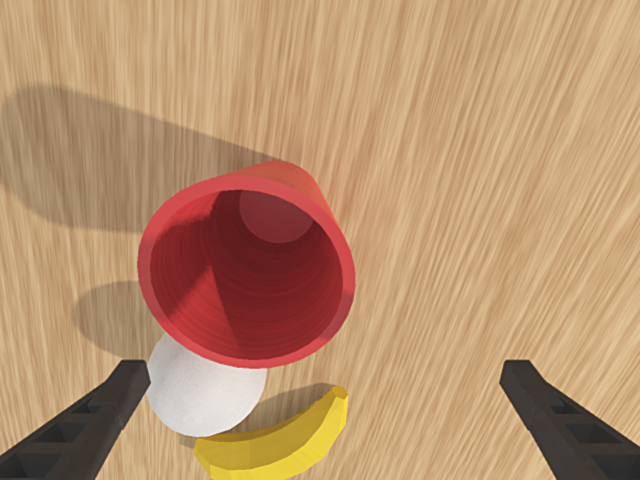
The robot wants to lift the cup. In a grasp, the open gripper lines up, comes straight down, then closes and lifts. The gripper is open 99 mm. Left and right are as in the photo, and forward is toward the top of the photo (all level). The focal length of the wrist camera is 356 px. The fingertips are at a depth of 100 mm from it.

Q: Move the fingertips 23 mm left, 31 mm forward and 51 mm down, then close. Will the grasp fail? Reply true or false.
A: false
